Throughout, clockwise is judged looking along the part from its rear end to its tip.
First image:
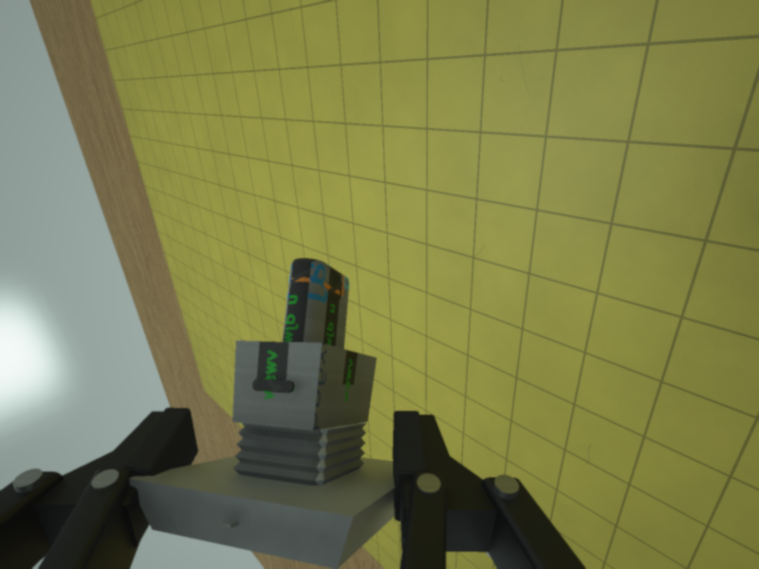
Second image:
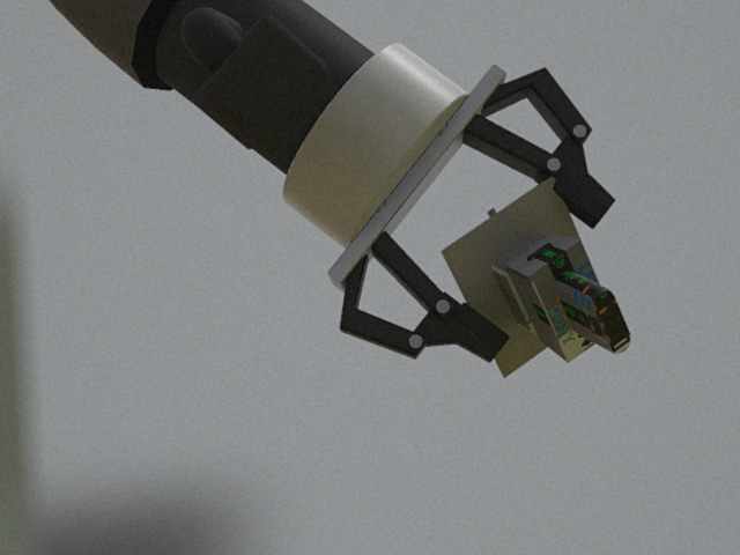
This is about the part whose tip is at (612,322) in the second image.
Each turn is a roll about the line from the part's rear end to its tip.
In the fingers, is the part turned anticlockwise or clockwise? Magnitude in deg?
anticlockwise, 18°
